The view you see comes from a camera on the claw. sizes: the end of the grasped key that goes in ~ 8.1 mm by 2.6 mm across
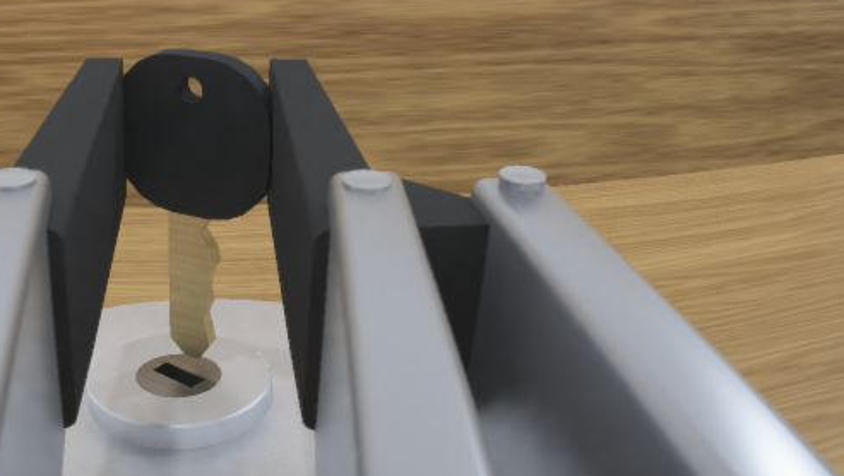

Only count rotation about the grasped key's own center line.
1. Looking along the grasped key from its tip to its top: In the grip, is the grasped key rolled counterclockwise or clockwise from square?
counterclockwise
